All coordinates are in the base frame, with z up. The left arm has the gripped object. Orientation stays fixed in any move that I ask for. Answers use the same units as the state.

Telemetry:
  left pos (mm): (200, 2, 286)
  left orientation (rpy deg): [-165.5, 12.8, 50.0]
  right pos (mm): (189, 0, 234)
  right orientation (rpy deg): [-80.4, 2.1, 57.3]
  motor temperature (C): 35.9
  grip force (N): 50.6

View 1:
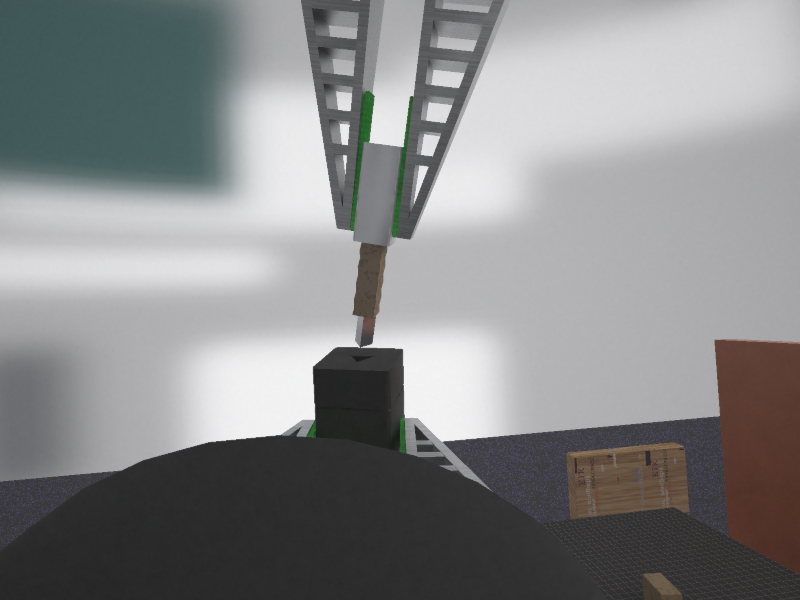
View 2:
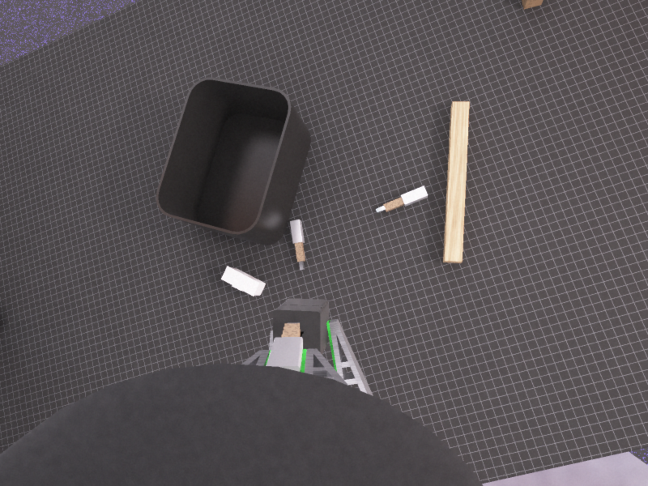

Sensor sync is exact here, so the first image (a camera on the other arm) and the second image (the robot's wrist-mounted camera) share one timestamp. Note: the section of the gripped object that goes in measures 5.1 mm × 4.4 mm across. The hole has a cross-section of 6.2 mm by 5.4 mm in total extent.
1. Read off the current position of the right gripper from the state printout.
(189, 0, 234)
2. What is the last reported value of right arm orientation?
[-80.4, 2.1, 57.3]
